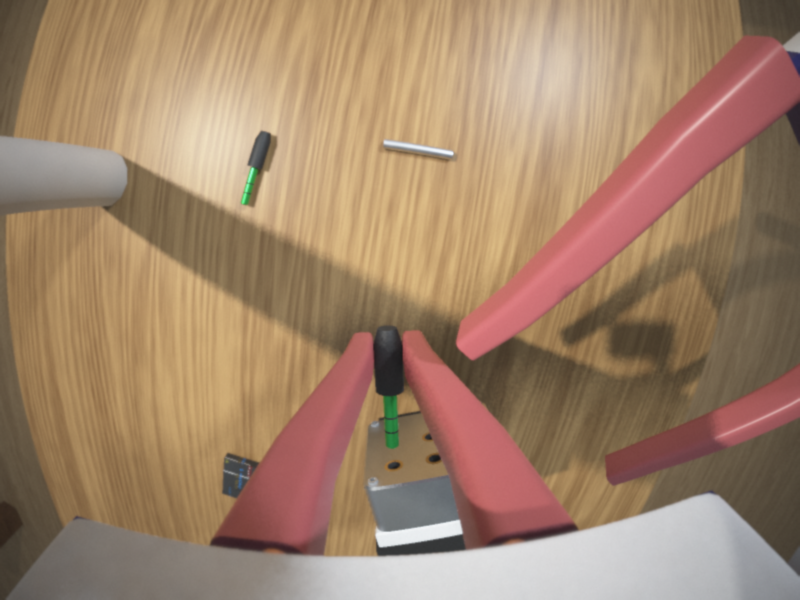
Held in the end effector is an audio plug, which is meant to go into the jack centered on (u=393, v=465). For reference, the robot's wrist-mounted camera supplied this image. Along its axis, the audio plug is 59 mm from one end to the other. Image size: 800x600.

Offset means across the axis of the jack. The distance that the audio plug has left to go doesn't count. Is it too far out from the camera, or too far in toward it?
Too far in toward the camera, 11 mm.
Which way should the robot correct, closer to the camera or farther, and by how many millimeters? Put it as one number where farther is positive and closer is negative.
+11 mm
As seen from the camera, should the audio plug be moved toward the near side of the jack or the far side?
far
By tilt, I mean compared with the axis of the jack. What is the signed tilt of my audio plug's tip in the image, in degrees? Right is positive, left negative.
-8.7°
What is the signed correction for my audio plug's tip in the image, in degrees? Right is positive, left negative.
8.7°
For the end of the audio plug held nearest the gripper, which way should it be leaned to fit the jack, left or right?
left
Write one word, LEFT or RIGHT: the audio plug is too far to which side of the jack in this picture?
RIGHT
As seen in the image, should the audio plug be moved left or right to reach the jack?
Left
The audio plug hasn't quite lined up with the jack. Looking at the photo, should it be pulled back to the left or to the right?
It should be pulled back to the left.
